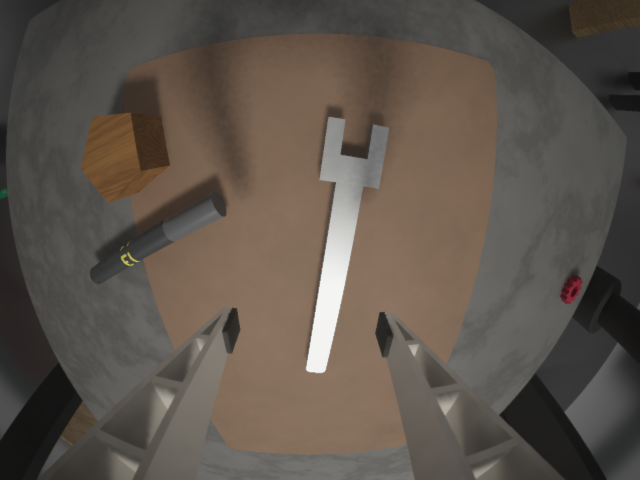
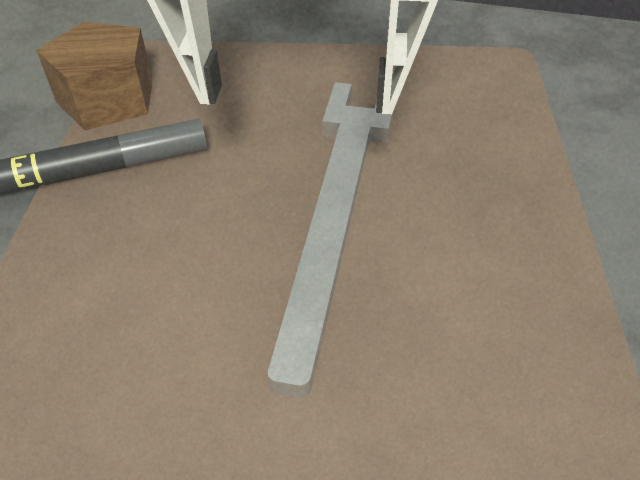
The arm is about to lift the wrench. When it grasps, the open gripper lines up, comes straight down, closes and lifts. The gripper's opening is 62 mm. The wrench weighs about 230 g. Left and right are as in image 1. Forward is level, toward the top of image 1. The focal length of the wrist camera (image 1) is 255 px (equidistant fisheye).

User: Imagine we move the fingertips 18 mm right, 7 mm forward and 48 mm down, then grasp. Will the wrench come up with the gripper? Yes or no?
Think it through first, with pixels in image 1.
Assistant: Open fingertips: (287, 259) and (389, 262)
Their height above the table: 12 mm
Way in: clear.
Between the pads: nothing. They close 3 mm short of it.
Answer: No

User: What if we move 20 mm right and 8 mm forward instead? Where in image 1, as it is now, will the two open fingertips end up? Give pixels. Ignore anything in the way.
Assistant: (281, 306) and (421, 306)

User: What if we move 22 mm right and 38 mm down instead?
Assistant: (292, 279) and (398, 280)
